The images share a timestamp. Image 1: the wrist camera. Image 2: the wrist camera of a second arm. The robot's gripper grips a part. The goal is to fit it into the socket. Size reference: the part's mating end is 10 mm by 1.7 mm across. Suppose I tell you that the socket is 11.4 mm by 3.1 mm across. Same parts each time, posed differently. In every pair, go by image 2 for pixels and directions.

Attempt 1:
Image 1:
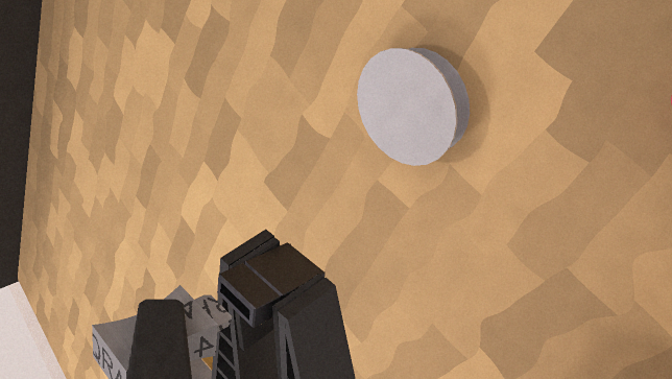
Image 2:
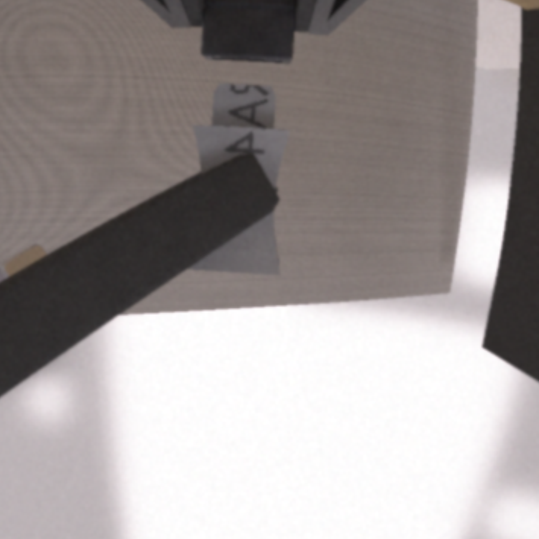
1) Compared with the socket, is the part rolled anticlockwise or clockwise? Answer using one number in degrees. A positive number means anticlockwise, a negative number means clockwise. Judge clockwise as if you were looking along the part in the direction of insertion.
0
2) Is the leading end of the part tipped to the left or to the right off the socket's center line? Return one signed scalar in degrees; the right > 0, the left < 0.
0
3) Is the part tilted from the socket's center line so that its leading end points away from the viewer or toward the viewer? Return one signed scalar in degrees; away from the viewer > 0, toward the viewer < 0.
0
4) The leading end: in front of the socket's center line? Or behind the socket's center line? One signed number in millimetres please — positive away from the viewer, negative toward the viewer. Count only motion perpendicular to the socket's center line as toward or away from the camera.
0.0
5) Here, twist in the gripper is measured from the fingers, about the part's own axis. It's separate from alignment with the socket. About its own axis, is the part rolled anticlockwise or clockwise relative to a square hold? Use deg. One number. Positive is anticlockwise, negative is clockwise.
0
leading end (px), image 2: (245, 84)
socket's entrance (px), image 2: (247, 59)
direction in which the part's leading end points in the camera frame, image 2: [0.06, -0.96, -0.26]

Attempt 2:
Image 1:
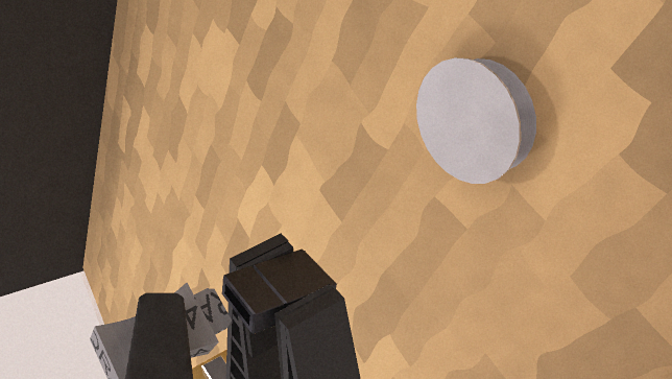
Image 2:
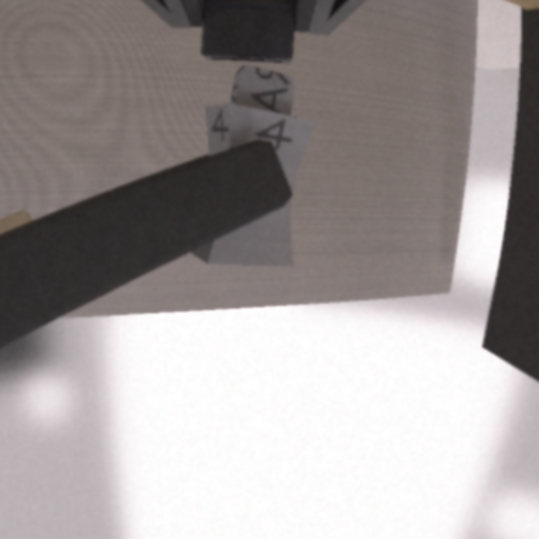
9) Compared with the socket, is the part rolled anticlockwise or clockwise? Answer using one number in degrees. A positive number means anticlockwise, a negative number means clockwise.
-29
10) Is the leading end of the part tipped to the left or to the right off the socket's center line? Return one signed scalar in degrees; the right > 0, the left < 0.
5
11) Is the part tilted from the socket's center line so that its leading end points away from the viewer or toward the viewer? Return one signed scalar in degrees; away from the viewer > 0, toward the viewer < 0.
4
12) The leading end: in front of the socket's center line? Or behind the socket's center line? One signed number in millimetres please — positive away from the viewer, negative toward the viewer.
-2.6
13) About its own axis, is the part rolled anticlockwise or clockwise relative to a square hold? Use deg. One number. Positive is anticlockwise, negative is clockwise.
-29
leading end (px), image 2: (267, 70)
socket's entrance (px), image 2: (247, 59)
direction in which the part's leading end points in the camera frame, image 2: [0.15, -0.97, -0.18]

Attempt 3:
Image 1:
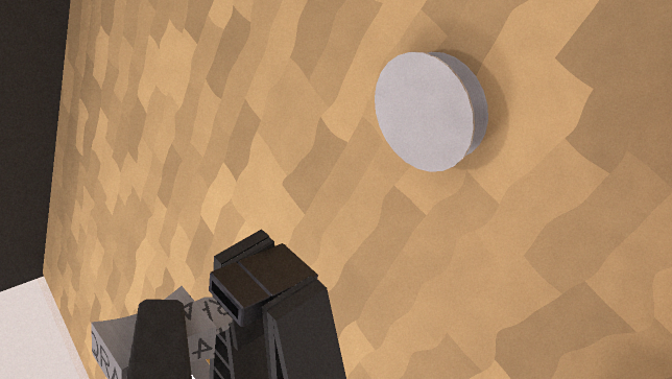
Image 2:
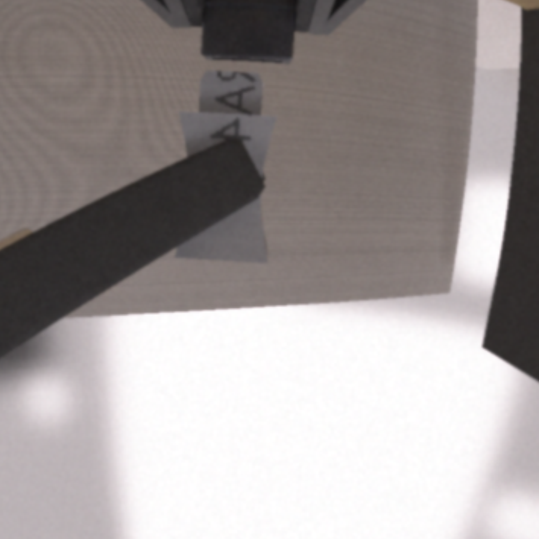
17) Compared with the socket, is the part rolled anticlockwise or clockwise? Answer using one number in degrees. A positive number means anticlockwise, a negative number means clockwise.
0
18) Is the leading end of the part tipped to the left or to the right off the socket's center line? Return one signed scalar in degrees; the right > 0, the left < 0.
0
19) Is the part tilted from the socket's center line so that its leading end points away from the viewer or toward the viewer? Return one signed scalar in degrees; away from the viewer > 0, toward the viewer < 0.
0
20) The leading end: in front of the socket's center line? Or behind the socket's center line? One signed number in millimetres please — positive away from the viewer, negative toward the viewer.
-0.4
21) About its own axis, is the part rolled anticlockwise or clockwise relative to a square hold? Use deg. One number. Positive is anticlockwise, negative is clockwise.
0
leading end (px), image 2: (232, 71)
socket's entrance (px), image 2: (247, 59)
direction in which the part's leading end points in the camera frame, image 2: [0.06, -0.96, -0.26]

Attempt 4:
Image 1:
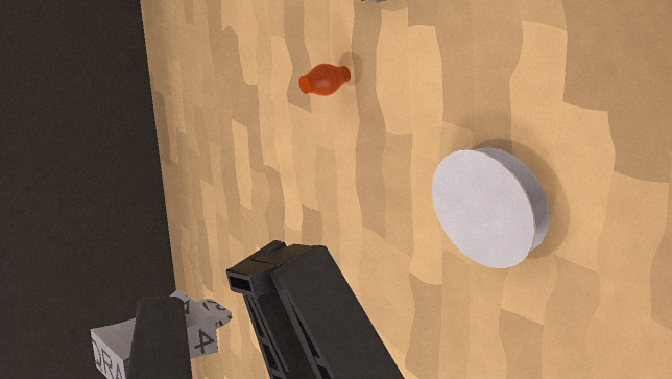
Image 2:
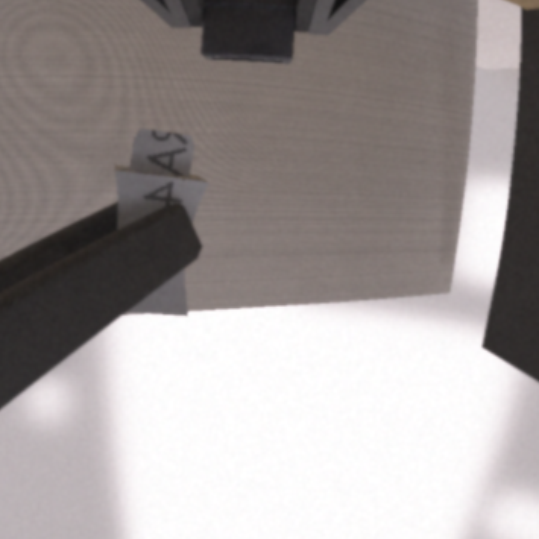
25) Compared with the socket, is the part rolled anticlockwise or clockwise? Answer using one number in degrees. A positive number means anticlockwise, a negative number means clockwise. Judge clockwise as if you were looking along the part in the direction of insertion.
-18
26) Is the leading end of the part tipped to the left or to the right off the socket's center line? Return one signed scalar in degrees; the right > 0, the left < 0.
7
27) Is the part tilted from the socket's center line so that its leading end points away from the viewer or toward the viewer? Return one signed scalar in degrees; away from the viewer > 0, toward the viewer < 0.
1
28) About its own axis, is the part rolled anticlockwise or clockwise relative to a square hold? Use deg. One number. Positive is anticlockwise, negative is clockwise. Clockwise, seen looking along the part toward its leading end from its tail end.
14
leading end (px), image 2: (165, 131)
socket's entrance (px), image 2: (247, 59)
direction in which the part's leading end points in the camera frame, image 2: [0.17, -0.96, -0.23]
